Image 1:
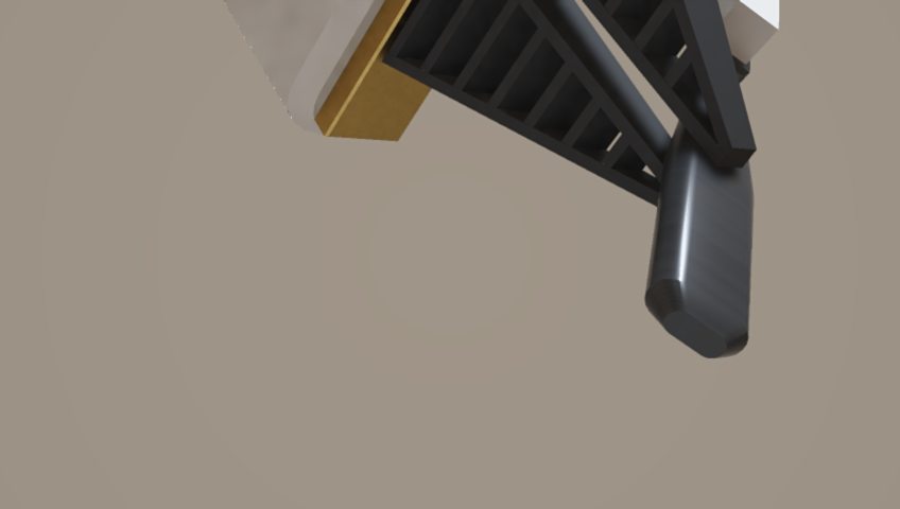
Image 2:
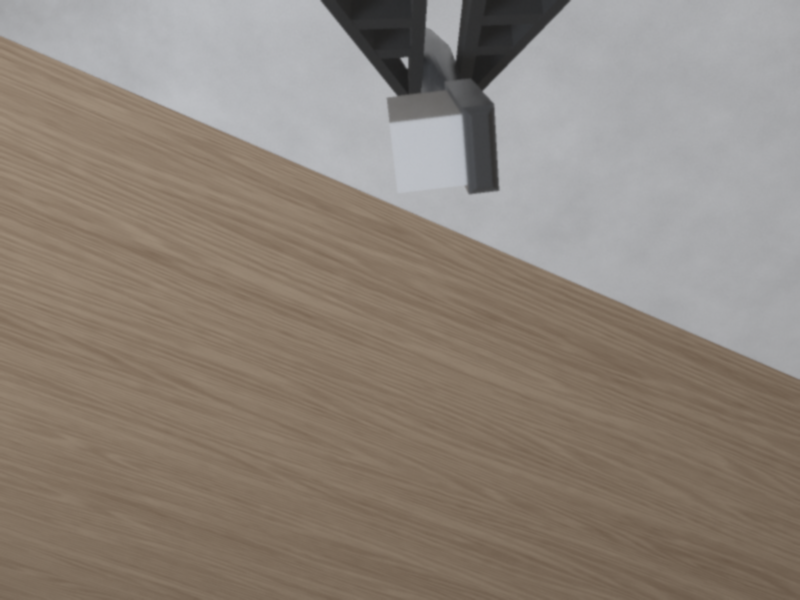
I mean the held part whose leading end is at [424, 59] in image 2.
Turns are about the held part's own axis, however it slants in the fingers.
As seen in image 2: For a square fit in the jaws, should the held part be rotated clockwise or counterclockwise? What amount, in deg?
Clockwise, 5°
